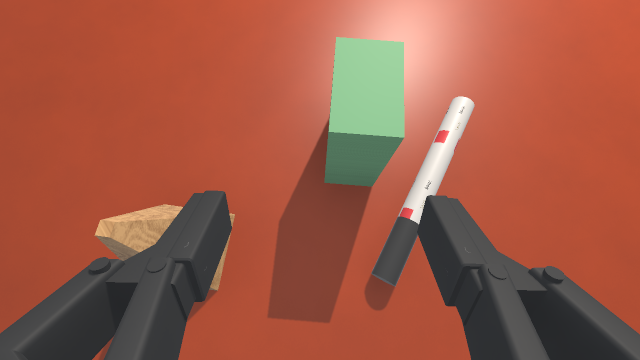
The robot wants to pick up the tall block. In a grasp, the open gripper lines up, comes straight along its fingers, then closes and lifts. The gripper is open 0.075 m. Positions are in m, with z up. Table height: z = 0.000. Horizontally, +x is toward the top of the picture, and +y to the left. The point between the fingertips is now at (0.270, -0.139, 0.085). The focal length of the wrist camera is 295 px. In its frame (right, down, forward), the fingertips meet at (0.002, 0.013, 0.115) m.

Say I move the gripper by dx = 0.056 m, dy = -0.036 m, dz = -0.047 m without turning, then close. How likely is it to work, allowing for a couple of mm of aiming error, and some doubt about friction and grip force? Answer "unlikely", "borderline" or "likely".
likely

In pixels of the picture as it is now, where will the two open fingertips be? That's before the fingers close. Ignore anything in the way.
(319, 134) and (443, 137)

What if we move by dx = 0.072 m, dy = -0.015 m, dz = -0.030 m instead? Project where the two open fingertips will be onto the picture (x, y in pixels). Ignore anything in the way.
(282, 93) and (416, 96)

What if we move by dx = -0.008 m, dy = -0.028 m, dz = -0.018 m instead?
(302, 237) and (471, 241)
